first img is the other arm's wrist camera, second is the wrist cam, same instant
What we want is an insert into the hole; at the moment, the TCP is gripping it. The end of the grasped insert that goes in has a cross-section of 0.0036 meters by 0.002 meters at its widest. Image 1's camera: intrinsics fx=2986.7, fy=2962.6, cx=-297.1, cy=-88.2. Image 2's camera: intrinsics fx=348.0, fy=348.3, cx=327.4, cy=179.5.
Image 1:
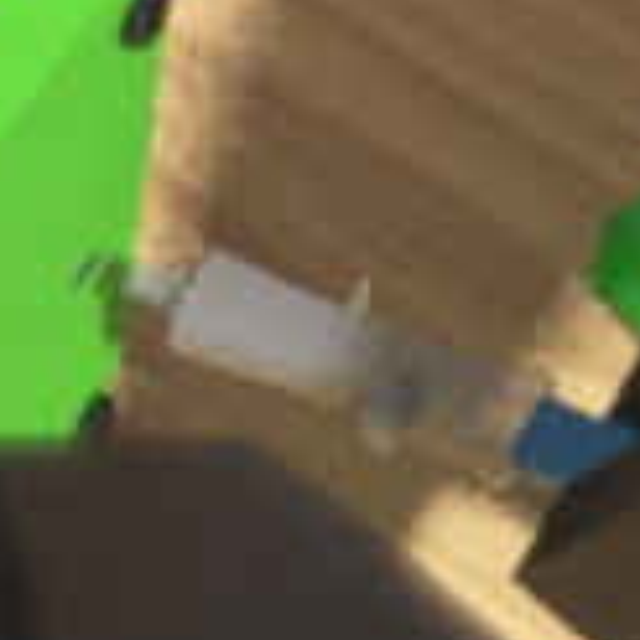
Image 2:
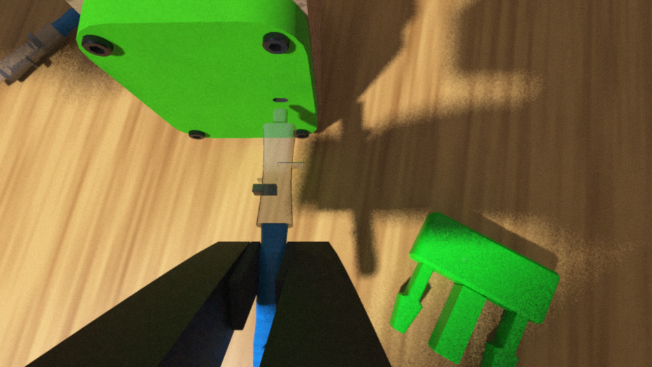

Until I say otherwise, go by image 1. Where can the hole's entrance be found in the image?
(86, 268)
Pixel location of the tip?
(133, 275)
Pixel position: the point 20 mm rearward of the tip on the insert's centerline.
(393, 378)
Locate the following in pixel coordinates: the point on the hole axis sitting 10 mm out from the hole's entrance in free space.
(210, 330)
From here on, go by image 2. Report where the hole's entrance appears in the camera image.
(280, 100)
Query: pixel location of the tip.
(280, 110)
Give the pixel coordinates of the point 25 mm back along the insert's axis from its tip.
(275, 205)
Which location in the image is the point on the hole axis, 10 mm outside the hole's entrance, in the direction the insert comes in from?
(279, 136)
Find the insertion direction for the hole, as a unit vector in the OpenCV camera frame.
[0.00, -0.97, 0.22]
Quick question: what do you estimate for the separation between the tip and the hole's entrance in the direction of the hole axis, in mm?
3.5
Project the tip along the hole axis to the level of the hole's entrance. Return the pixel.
(281, 97)
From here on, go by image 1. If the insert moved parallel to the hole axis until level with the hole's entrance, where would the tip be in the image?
(90, 253)
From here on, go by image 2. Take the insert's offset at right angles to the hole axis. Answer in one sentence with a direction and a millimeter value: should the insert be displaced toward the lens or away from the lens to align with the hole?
It should be displaced 1.4 mm away from the lens.
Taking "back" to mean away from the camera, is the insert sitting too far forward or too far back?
too far forward
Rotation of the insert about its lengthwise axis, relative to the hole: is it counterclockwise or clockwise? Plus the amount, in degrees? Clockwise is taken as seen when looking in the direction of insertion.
Unclear from this view: probably between 9.0° clockwise and 24.0° counterclockwise. A closer look or another angle would help.
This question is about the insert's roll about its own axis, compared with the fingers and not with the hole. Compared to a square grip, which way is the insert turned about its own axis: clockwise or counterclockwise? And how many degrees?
Unclear from this view: probably between 19.0° clockwise and 15.0° counterclockwise. I'd look again from closer, or from another side.
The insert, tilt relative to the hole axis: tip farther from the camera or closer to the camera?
farther
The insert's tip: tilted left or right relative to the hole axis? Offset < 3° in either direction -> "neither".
neither
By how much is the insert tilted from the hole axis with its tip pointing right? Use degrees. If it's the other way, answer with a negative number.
1.0
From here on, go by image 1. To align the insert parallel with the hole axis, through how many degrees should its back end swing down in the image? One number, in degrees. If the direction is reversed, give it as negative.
4.6
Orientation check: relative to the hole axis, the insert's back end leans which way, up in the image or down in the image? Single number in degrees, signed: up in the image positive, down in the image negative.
4.6
